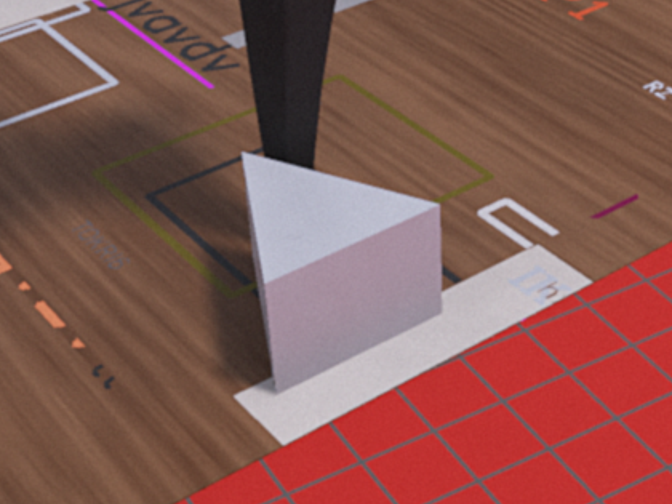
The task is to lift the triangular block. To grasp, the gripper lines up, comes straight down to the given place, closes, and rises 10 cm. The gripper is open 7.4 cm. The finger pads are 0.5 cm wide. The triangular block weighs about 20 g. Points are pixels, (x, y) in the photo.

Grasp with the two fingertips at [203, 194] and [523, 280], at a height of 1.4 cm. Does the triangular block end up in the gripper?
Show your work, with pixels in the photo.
Way in: clear.
The fingers overlap it by 1.3 cm from their tips.
Width at the pads: 4.4 cm
Once gripped, the pads press on it head-on.
Weight: about 20 g
Center of mass: [319, 266], 1.2 cm horizontally from the middle of where it's gripped
The pads can hold that.
Answer: Yes.
